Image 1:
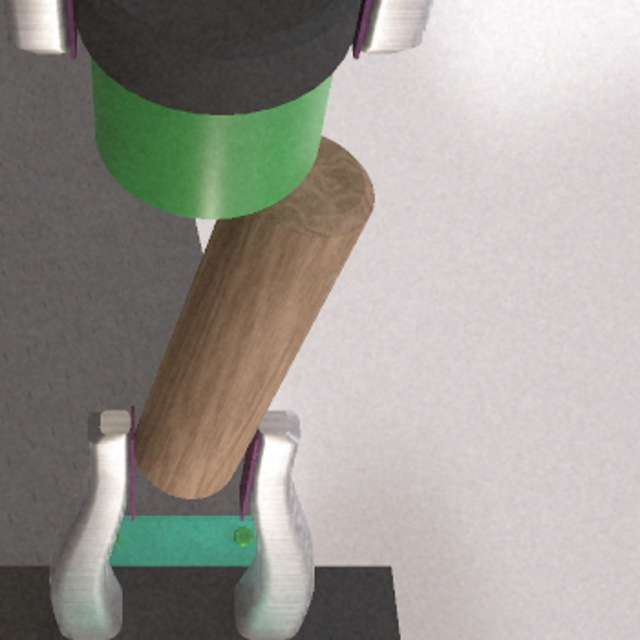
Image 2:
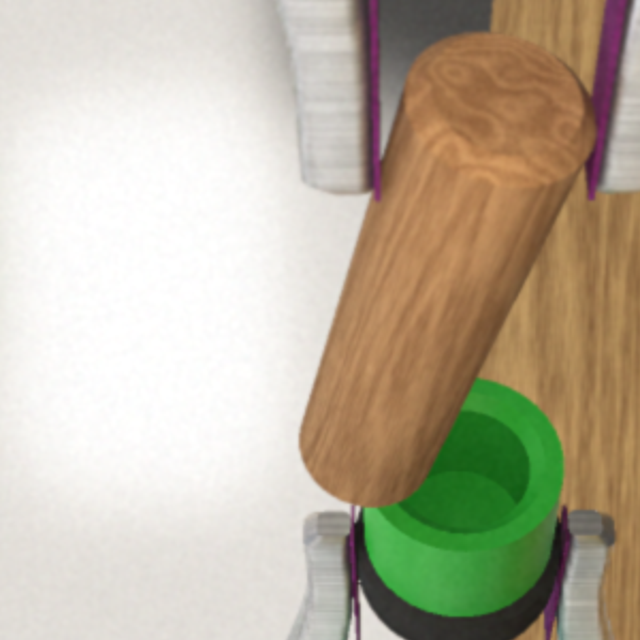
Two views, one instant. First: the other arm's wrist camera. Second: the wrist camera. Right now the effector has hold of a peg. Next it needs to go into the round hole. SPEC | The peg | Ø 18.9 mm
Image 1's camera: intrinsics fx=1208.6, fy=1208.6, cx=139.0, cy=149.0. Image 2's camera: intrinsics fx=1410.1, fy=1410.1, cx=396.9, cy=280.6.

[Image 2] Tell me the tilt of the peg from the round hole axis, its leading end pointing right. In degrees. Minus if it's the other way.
-11
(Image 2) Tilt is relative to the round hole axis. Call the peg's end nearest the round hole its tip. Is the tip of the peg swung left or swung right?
It's swung left.
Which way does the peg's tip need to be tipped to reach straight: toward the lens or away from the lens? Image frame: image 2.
Toward the lens, by 5°.
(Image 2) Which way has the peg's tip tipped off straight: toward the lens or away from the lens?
Away from the lens, by 5°.
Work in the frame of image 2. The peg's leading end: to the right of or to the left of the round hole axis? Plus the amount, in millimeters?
14.0 mm left
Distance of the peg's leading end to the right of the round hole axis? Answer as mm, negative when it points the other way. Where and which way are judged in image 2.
-14.0
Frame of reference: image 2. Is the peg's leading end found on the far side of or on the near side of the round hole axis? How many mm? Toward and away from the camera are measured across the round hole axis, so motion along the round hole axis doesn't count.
2.7 mm to the near side
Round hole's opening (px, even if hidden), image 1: (207, 125)
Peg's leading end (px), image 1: (311, 172)
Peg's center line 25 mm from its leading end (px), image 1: (261, 282)
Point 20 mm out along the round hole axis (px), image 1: (200, 212)
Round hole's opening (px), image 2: (463, 460)
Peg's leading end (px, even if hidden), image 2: (364, 450)
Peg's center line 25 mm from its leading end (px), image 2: (398, 363)
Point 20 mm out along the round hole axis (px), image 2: (468, 382)
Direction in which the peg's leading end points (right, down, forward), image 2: [-0.19, 0.53, 0.83]
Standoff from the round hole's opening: 6.9 mm
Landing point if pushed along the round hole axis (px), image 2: (365, 475)
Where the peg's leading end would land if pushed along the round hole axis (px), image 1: (317, 140)
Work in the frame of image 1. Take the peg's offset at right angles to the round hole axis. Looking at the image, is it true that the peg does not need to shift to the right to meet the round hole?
Yes
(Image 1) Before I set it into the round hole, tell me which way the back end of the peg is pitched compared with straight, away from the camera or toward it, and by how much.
Toward the camera by 7°
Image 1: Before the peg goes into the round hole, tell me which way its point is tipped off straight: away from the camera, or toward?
Away
